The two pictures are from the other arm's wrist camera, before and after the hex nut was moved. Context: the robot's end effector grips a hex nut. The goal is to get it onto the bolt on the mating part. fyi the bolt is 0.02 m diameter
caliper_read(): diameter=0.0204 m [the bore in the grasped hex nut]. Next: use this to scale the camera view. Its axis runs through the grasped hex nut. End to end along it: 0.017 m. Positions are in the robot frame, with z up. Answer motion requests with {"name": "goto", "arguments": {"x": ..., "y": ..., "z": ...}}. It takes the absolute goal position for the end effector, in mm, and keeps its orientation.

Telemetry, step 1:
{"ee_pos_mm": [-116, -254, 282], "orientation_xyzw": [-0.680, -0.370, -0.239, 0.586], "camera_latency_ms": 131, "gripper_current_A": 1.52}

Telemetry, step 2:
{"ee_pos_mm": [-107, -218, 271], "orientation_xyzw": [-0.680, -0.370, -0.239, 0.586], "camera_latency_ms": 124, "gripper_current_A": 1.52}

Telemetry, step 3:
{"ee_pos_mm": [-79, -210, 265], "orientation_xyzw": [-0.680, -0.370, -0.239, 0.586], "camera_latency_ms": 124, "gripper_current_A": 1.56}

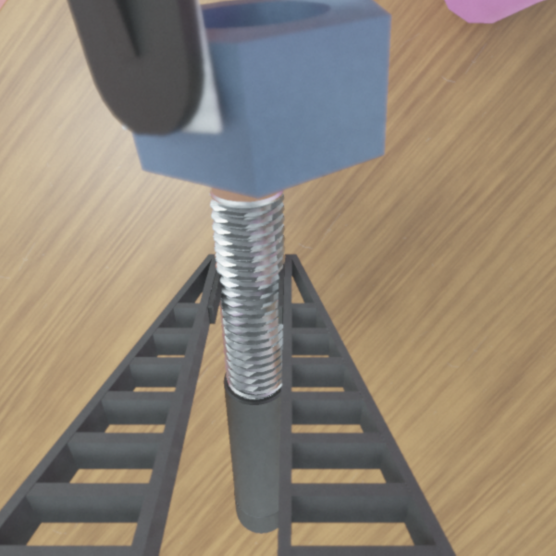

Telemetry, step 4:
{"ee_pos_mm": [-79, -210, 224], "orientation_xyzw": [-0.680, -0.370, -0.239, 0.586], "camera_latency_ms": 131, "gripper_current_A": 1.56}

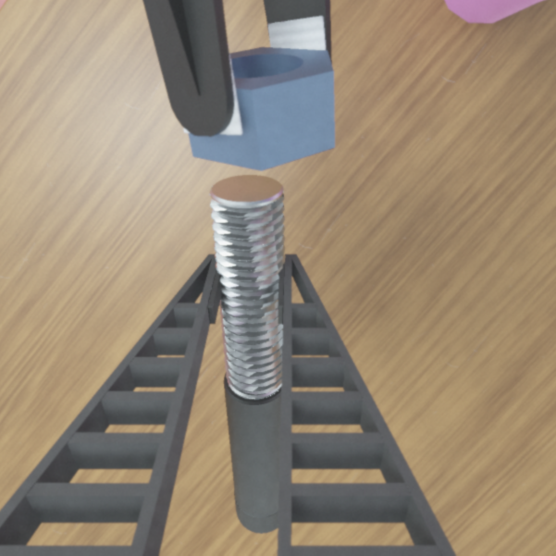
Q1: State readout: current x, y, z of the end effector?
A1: [-79, -210, 224]

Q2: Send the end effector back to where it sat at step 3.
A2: {"name": "goto", "arguments": {"x": -79, "y": -210, "z": 265}}
